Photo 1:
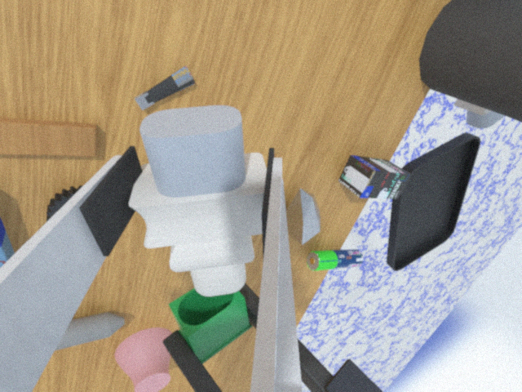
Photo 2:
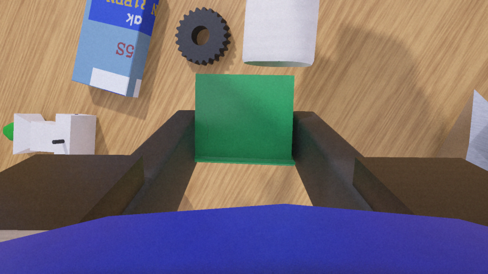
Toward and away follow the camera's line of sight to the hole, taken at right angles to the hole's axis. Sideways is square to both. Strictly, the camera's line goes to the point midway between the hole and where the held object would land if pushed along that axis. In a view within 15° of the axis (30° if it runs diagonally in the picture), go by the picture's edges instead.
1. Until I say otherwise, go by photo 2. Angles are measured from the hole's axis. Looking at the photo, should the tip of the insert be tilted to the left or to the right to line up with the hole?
To the right.
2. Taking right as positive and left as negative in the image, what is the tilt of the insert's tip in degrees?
-3°
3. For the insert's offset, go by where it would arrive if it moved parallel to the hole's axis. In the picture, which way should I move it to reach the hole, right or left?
left
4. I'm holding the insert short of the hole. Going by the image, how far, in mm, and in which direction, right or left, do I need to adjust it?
12 mm, left
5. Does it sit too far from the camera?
Yes.
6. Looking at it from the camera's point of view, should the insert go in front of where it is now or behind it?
front
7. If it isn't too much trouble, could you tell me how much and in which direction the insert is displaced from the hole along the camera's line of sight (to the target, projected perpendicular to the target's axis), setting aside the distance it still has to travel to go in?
2 mm away from the camera
